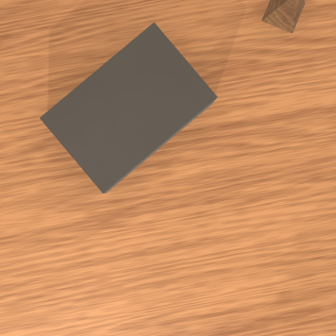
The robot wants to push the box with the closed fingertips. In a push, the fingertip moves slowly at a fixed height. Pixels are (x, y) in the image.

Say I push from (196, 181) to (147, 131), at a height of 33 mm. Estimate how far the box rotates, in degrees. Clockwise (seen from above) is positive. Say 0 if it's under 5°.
0
